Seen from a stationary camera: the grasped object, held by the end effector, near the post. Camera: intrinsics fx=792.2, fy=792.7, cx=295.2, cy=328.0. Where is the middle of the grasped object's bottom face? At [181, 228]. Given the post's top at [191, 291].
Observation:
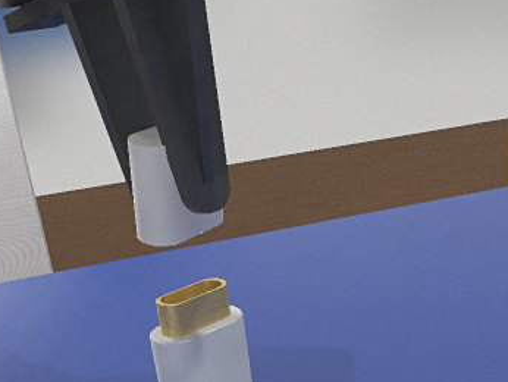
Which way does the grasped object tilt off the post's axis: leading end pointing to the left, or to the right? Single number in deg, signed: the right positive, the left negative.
-5

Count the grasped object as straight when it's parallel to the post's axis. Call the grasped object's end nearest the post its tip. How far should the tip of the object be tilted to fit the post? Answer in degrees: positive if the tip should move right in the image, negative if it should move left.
+5°

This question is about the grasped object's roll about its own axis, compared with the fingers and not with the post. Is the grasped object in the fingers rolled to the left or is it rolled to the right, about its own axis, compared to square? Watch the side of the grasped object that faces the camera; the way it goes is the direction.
Right

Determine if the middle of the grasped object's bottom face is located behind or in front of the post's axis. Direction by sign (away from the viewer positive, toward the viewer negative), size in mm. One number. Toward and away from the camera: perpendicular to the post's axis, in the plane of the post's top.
0

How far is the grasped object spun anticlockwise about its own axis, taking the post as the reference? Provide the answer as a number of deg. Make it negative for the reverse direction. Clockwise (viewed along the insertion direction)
9

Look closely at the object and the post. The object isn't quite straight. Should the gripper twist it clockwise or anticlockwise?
clockwise

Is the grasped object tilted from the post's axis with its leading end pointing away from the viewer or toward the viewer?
Away

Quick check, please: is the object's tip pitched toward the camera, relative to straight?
No
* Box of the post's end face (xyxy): [155, 278, 226, 305]
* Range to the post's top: 25.2 cm
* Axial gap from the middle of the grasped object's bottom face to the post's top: 21 mm
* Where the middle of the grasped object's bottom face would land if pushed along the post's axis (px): [191, 291]
